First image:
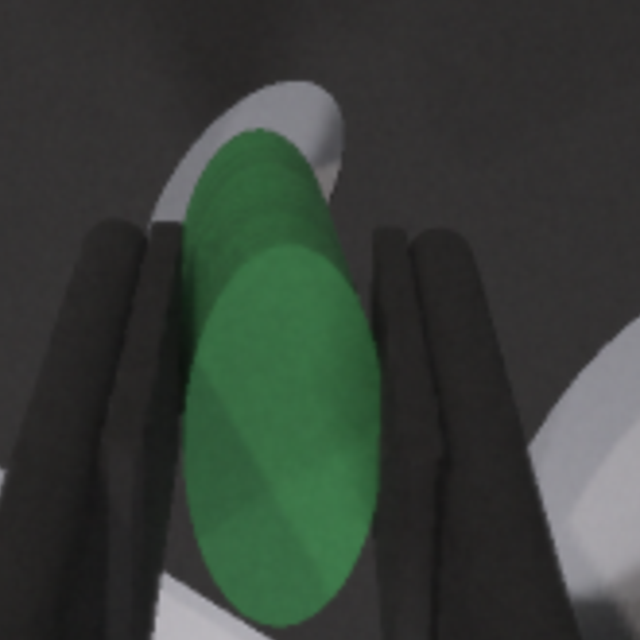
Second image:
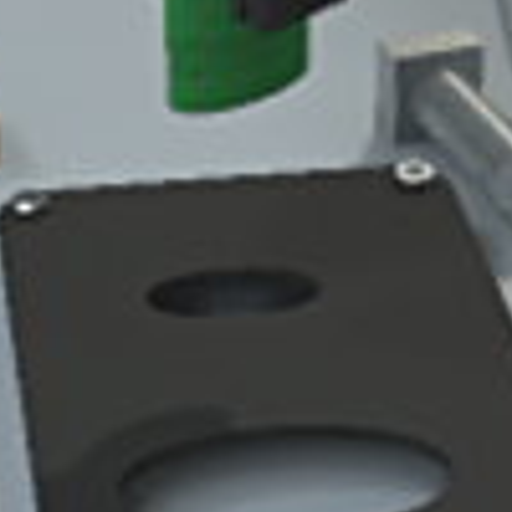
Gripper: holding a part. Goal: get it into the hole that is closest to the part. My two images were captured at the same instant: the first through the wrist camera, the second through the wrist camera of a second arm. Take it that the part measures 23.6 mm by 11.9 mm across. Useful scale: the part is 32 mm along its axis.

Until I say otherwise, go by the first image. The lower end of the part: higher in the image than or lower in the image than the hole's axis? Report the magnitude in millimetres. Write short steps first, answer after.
Leading end at x=255, y=285, hole at x=243, y=205
Gap along the axis ≈ 33.1 mm
Pushed straight in, it lands at x=246, y=195
Its miss has a component of 10.7 px up in the image
Scale that way ≈ 11.06 px/mm
Offset = 10.7 / 11.06 = 1.0 mm
Answer: 1.0 mm higher
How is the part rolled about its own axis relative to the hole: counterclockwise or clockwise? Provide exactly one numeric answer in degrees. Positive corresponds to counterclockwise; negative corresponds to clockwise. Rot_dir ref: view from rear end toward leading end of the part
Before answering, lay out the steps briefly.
Across its leading end, its midline runs from x=175, y=284 to x=335, y=285
Matched to the hole, that would run from x=189, y=242 to x=321, y=326
So it's rolled about 33° counterclockwise
Answer: 33
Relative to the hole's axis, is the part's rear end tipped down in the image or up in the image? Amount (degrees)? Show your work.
Leading end at x=255, y=285
30 mm back along its center line: x=281, y=426
If it were straight, that would be at x=268, y=405
The difference has a component of 21.4 px down in the image
At about 16.16 px/mm, that's 21.4 / 16.16 = 1.3 mm
Its rear end leans asin(1.3 / 30) = 2° that way, so its leading end points up in the image
Answer: 2° down
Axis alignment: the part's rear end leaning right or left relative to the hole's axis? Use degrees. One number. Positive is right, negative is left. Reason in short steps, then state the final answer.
Leading end at x=255, y=285
30 mm back along its center line: x=281, y=426
If it were straight, that would be at x=268, y=405
The difference has a component of 13.5 px right
At about 16.61 px/mm, that's 13.5 / 16.61 = 0.8 mm
Its rear end leans asin(0.8 / 30) = 2° that way, so its leading end points left
Answer: 2
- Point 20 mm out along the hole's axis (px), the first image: x=248, y=257
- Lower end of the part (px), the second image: x=239, y=81
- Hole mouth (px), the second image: x=233, y=292
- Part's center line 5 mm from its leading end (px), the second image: x=239, y=49
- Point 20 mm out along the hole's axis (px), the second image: x=233, y=168
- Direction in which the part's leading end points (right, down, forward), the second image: [0.07, 0.77, 0.63]
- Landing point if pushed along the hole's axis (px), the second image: x=239, y=291
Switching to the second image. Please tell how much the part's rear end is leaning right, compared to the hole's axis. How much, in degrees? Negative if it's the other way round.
-1
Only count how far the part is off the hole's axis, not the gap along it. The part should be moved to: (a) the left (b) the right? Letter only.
a
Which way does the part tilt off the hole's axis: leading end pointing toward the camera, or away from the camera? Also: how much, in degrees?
3° away
